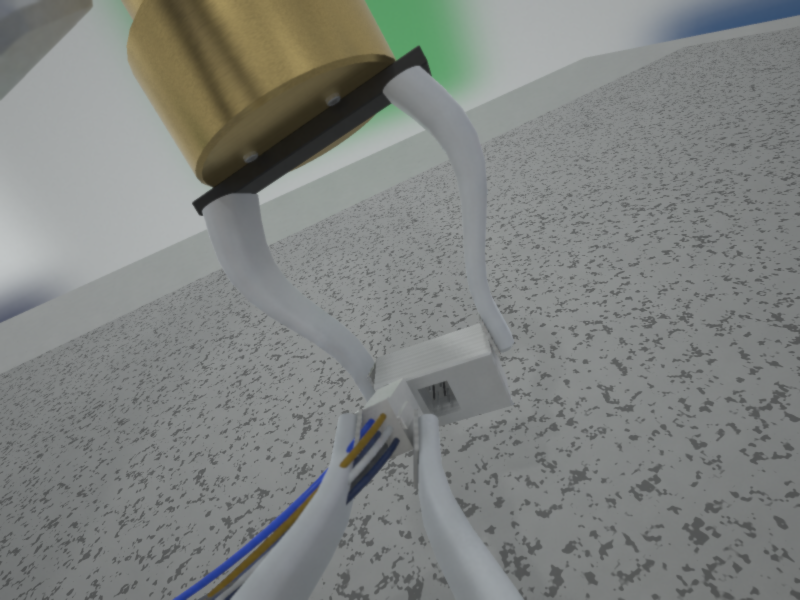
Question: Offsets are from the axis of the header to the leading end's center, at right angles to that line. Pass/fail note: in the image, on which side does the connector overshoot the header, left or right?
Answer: Left

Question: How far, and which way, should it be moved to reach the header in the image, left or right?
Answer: 14.1 mm right

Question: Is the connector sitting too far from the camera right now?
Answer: No

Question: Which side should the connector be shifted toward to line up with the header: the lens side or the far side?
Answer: the far side

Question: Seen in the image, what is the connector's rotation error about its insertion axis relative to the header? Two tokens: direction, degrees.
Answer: anticlockwise 8

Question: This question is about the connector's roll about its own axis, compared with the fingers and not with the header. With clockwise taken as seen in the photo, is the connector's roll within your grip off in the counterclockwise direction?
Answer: Yes

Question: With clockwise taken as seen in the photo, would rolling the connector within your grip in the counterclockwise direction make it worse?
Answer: Yes

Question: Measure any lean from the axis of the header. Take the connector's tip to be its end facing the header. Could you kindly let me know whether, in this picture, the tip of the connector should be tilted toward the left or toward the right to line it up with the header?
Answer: The tip should be tilted toward the left.

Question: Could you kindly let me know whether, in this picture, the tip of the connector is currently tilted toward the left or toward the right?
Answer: The tip is tilted toward the right.

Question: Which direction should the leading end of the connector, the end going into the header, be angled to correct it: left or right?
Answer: left

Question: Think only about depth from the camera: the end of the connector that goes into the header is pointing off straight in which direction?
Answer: Away from the camera

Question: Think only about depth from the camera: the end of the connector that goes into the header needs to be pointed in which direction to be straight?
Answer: Toward the camera
